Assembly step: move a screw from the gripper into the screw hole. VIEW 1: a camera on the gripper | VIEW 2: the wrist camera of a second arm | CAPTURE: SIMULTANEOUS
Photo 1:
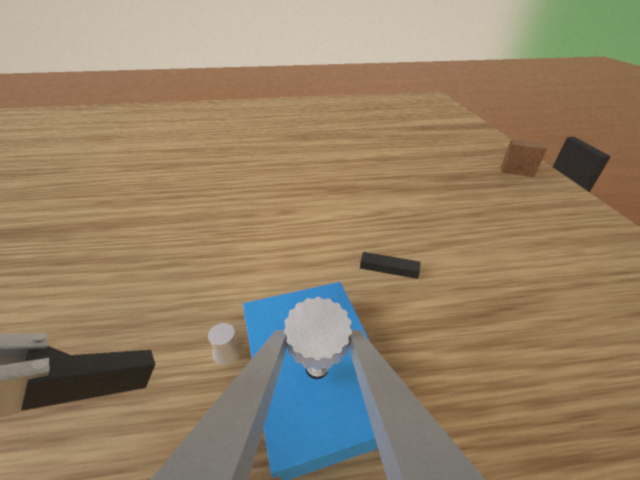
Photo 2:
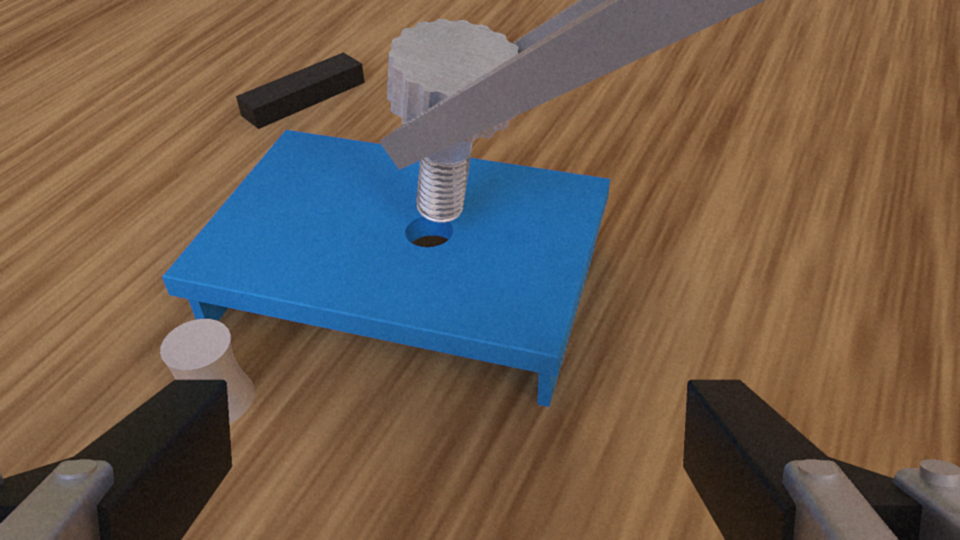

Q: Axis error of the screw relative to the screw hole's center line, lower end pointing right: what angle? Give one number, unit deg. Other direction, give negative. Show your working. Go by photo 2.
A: Lower end at [439, 207]
30 mm back along its center line: [451, 111]
If it were straight, that would be at [431, 103]
The difference has a component of 18.2 px right
At about 4.44 px/mm, that's 18.2 / 4.44 = 4.1 mm
Its rear end leans asin(4.1 / 30) = 8° that way, so its lower end points left
Answer: -8
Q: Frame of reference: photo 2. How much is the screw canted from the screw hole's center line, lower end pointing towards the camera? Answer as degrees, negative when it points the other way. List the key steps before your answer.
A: If it were straight, the screw would be seen about 52° from end-on
It's seen about 46° from end-on
Its rear end leans 52 - 46 = 6° closer to the camera, so its lower end points farther from the camera
Answer: -6
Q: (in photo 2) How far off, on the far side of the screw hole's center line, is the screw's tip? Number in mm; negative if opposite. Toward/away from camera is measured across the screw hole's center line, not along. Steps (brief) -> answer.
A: Photo 2: lower end at [439, 207], screw hole at [429, 231]
Photo 1: lower end at [317, 365], screw hole at [316, 368]
Let g be the gap along the axis, d the offset away from photo 2's camera, and s the offset to the right in photo 2
s ≈ 3.1 mm
In photo 2 it looks 5.8 mm out along the axis: 0.77 g + 0.64 d - 0.01 s = 5.8
In photo 1 it looks 0.5 mm across the axis (right is positive): 0.79 d + 0.62 s = 0.5
Solving: g = 9.1 mm, d = -1.8 mm
Answer: -1.8
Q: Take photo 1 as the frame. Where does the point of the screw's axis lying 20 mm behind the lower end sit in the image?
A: [317, 349]
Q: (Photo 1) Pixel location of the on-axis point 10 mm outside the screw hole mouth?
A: [316, 358]
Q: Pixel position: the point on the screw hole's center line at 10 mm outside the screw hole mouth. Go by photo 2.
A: [426, 201]
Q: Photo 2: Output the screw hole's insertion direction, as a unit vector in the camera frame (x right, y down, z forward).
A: [0.02, 0.73, 0.68]
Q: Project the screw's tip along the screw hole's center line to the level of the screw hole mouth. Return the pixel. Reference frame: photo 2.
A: [441, 234]
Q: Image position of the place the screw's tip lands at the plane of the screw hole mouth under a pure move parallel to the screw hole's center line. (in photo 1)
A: [317, 374]
